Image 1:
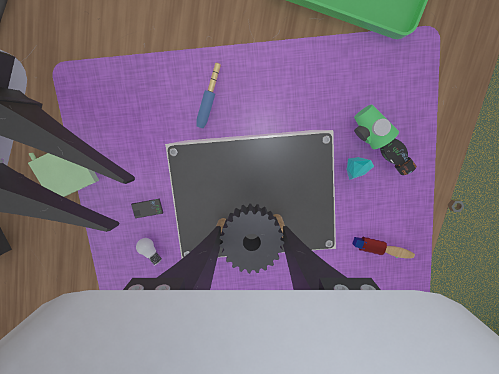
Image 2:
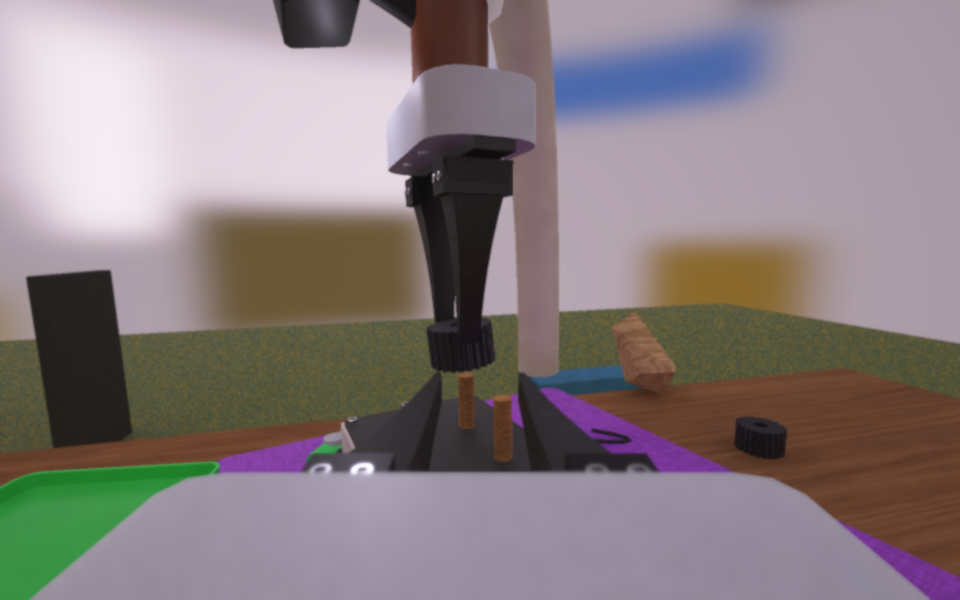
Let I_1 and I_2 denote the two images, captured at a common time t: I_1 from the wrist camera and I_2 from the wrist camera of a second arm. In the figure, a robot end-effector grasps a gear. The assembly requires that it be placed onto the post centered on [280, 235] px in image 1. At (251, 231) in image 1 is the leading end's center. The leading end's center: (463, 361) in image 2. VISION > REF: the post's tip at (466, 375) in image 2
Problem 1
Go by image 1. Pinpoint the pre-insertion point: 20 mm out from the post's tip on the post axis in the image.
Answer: (283, 247)
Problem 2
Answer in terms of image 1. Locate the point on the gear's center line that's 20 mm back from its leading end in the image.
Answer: (251, 240)
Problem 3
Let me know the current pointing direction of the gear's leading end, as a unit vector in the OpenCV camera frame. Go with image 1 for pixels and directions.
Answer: [-0.01, -0.09, 1.00]
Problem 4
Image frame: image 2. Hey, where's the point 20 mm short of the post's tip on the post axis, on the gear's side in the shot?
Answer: (465, 346)
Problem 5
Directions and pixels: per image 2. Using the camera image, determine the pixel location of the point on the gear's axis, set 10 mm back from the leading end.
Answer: (461, 346)
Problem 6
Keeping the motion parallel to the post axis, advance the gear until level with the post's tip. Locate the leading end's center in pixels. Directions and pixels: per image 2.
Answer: (463, 387)
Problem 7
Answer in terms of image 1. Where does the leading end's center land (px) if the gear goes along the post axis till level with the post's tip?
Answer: (251, 223)
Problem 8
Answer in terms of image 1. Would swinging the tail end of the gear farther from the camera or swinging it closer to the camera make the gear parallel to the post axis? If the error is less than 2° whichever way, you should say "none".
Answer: farther
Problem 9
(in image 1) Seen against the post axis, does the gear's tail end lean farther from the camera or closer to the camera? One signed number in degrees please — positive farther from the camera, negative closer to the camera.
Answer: -6
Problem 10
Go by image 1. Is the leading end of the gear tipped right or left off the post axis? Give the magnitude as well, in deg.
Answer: left, 1°
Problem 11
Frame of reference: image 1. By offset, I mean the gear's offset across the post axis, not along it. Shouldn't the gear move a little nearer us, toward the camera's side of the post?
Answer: No
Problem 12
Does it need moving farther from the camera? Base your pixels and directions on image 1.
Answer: Yes.
